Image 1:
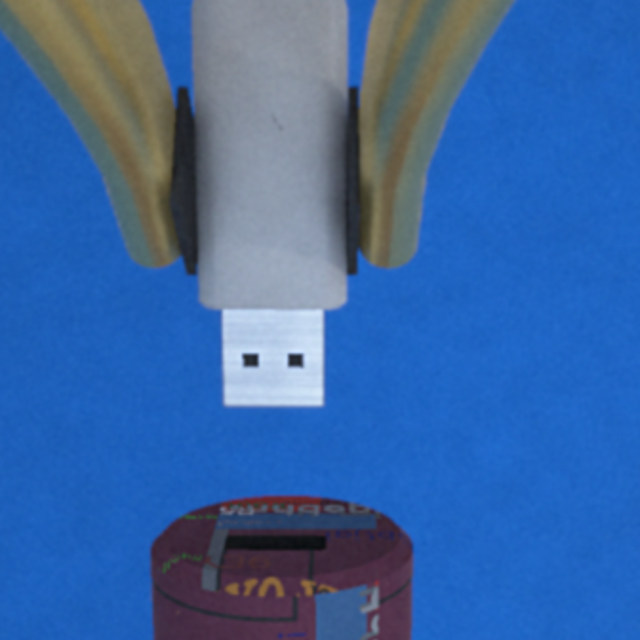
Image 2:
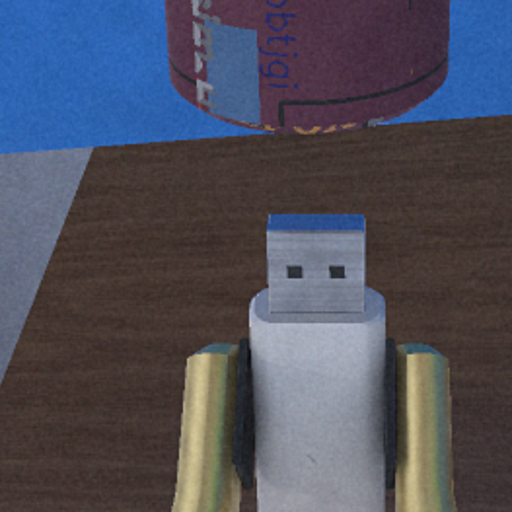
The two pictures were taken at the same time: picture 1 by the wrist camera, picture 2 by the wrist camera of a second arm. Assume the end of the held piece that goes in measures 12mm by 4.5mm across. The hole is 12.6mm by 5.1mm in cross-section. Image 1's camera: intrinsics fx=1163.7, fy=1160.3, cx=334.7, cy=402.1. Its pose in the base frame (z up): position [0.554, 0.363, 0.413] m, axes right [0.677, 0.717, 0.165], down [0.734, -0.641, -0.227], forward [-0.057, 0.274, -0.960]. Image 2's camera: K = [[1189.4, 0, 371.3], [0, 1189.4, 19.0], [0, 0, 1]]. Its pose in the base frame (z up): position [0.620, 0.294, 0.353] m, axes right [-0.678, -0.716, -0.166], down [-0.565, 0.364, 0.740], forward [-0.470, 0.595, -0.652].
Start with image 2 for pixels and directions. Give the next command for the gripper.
It's lined up and straight, so guide it straight in.
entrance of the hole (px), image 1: (276, 542)
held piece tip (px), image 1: (274, 402)
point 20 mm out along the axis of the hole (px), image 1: (274, 386)
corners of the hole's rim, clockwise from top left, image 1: (227, 535), (327, 535), (326, 550), (223, 550)
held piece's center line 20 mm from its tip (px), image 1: (272, 236)
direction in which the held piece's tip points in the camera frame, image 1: [0.00, 0.97, 0.24]
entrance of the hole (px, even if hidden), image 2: (313, 90)
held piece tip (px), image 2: (315, 222)
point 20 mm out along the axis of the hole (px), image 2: (316, 236)
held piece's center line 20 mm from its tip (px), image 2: (318, 355)
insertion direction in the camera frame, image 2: [0.00, -0.93, -0.37]
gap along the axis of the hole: 18.0 mm
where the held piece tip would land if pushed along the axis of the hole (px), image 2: (313, 90)
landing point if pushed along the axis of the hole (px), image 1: (276, 542)

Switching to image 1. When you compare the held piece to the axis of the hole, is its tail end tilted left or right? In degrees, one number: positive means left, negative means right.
0

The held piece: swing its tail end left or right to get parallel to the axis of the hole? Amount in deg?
0°
